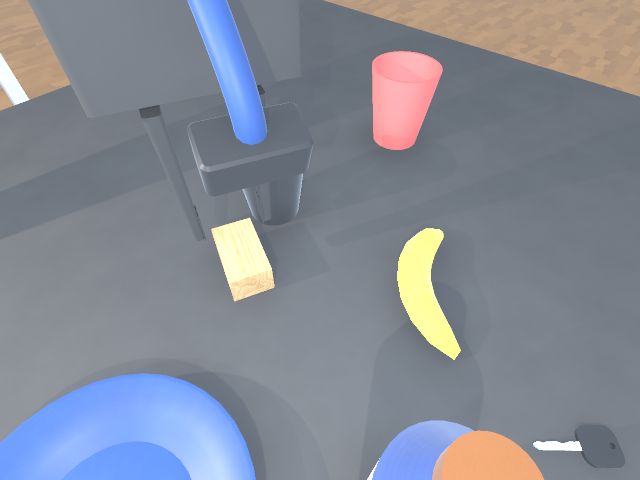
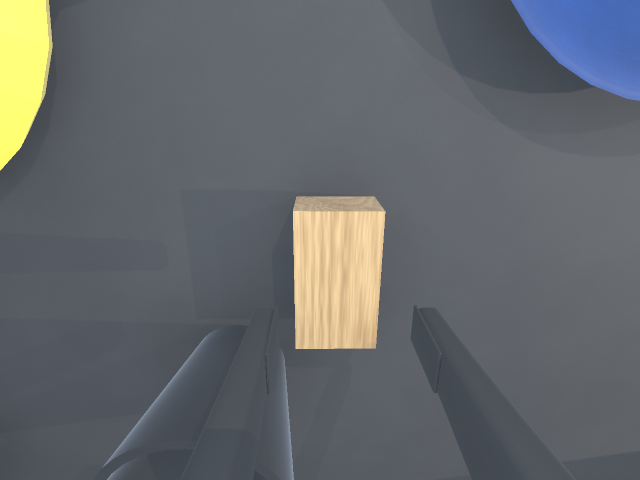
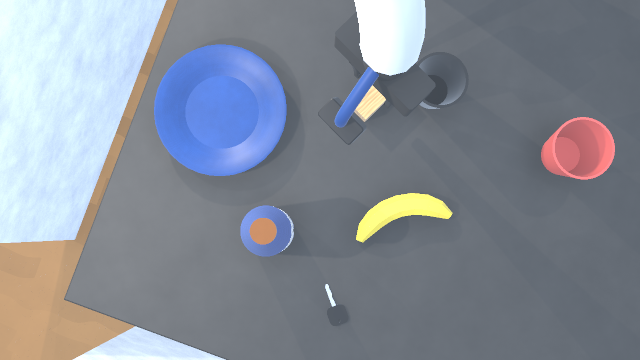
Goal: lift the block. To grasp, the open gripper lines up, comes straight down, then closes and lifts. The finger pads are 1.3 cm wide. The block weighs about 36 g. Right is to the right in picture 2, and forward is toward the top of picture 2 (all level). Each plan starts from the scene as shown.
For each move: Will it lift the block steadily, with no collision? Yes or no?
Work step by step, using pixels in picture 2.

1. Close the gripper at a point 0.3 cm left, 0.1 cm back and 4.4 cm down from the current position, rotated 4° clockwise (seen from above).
Open fingertips: [281, 268] and [380, 274]
Their height above the table: 1.2 cm
Way in: clear.
The fingers overlap it by 1.5 cm from their tips.
Width at the pads: 3.5 cm
Once gripped, the pads press on it head-on.
Weight: about 36 g
Center of mass: [335, 271], 0.1 cm horizontally from the middle of where it's gripped
The pads can hold that.
Answer: Yes

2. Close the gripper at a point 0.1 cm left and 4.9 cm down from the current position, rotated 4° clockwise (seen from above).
Open fingertips: [286, 261] and [382, 266]
Their height above the table: 0.7 cm
Way in: clear.
The fingers overlap it by 2.0 cm from their tips.
Width at the pads: 3.6 cm
Once gripped, the pads press on it head-on.
Weight: about 36 g
Center of mass: [335, 271], 0.1 cm horizontally from the middle of where it's gripped
The pads can hold that.
Answer: Yes

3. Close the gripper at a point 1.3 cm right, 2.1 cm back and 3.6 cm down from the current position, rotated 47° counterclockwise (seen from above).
Open fingertips: [333, 349] and [404, 286]
Their height above the table: 2.0 cm
Way in: clear.
The fingers overlap it by 0.7 cm from their tips.
They meet a corner or a slope.
That's too steep for friction to hold.
Answer: No
